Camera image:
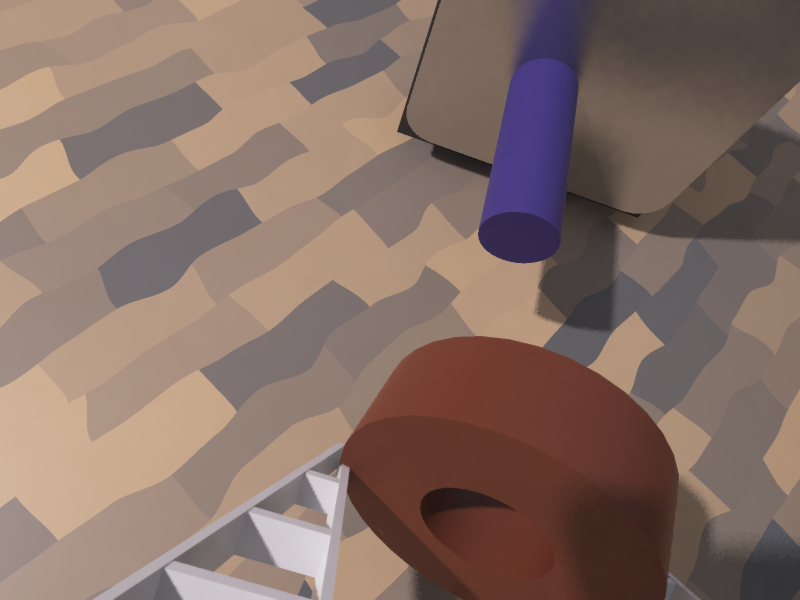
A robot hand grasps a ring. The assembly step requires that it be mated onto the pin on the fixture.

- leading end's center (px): [517, 449]
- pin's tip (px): [518, 239]
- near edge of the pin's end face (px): [521, 212]
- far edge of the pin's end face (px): [515, 262]
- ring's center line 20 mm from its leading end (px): [484, 533]
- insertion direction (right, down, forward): [0.23, -0.84, 0.50]
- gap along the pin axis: 51.2 mm
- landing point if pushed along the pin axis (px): [543, 250]
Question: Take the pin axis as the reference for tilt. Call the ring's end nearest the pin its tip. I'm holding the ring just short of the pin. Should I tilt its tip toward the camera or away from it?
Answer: Toward the camera.
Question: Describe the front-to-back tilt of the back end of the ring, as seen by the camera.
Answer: Leaning toward the camera
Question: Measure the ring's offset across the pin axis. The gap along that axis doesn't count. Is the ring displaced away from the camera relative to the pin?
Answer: Yes
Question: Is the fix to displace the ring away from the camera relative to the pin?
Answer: No
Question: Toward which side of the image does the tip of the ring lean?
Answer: Right
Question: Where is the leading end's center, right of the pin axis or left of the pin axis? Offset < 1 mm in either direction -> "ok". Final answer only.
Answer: right
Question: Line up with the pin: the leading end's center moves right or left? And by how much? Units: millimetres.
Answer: left, 6.5 mm
